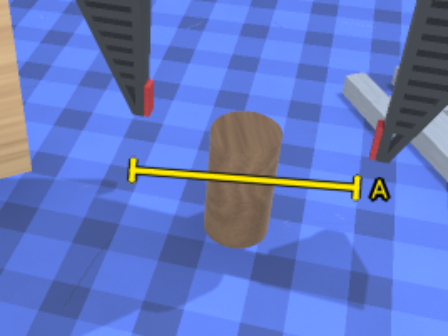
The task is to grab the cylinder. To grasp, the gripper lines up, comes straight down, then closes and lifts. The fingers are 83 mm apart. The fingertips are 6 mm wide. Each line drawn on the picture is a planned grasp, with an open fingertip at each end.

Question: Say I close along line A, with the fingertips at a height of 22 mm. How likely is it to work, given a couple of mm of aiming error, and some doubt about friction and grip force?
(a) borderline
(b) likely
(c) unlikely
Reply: b
